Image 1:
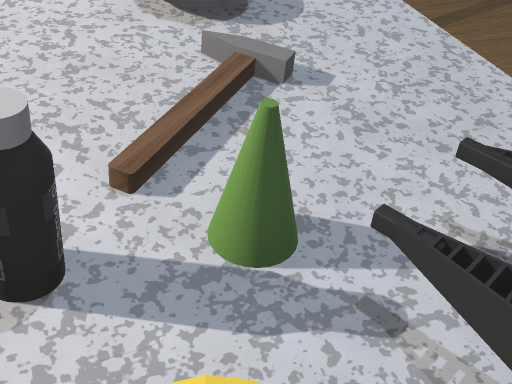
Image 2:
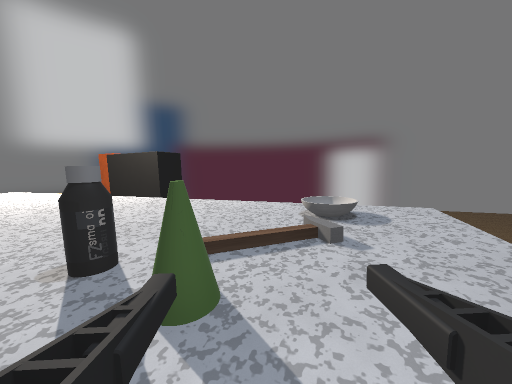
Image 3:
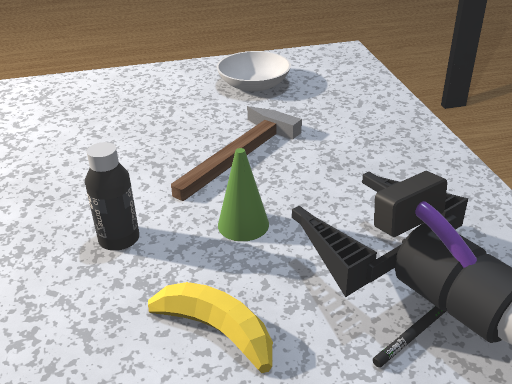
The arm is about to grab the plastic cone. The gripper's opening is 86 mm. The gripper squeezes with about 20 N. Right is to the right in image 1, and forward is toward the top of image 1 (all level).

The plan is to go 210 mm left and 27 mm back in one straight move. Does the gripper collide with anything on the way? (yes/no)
yes
